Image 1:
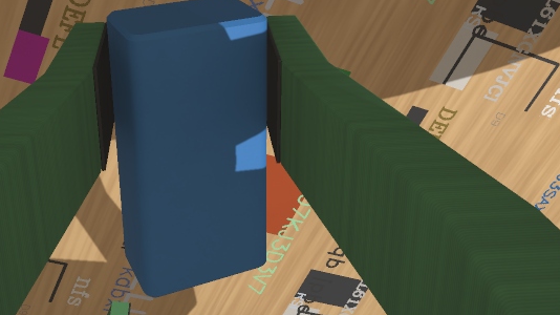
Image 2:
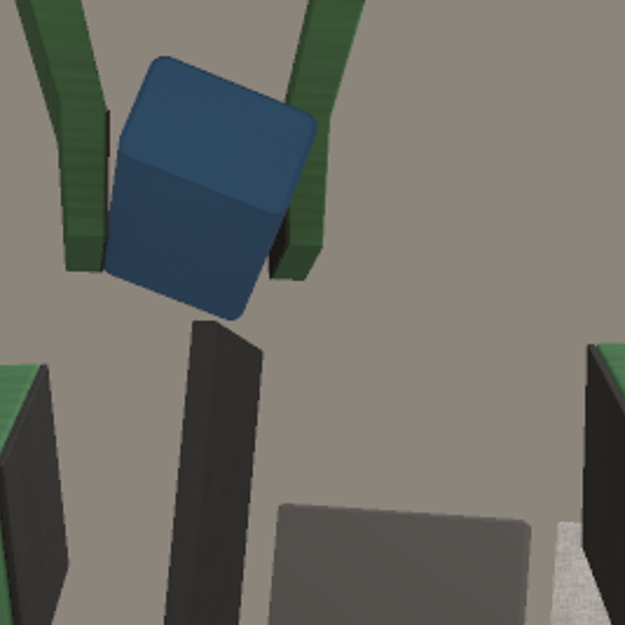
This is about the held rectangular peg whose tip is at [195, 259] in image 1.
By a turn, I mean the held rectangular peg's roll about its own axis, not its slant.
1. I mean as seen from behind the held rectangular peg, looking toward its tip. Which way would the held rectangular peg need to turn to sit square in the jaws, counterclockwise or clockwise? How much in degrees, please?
Clockwise, 20°
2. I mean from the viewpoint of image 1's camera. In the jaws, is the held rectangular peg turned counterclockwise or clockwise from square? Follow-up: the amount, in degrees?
Counterclockwise, 20°
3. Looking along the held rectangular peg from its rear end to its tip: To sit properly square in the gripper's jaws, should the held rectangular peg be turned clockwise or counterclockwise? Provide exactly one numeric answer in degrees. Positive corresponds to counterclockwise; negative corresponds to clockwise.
-20
